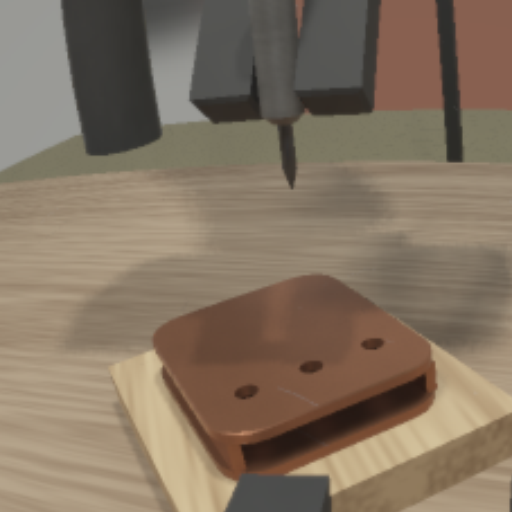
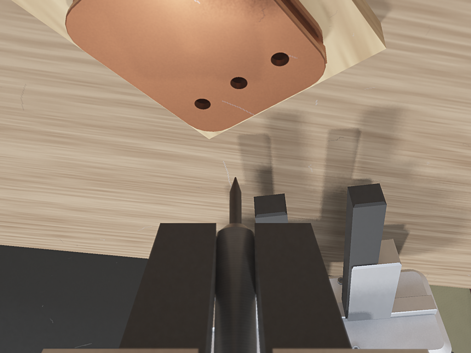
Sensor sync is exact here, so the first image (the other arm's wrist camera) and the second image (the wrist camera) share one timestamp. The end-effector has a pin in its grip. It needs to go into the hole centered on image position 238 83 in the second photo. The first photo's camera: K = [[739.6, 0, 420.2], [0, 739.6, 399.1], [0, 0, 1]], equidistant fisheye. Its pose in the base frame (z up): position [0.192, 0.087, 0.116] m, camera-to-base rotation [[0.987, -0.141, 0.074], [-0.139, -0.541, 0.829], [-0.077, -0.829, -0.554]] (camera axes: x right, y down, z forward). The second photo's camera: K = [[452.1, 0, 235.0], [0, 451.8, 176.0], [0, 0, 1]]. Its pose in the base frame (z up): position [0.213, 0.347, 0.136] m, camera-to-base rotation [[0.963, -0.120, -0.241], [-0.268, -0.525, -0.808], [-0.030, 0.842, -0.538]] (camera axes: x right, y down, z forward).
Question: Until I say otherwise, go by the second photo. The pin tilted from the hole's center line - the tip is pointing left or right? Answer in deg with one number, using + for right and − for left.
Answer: -2
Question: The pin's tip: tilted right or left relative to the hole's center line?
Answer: left
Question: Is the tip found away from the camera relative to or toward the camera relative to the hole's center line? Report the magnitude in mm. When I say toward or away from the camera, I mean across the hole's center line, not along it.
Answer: toward, 6.6 mm
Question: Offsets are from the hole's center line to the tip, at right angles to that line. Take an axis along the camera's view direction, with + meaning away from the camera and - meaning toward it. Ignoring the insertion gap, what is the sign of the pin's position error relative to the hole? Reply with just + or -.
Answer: -
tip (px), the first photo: [292, 189]
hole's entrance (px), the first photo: [311, 366]
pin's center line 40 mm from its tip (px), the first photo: [272, 10]
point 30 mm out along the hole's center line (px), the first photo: [291, 250]
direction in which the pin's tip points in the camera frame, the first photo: [0.05, 0.83, 0.56]
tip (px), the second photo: [235, 177]
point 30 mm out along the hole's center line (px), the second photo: [236, 155]
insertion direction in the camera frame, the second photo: [0.03, -0.84, 0.54]
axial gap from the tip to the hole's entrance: 42.0 mm
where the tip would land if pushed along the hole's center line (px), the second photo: [239, 68]
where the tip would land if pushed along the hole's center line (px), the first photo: [318, 352]
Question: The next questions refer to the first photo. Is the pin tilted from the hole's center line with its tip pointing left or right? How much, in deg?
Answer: left, 2°
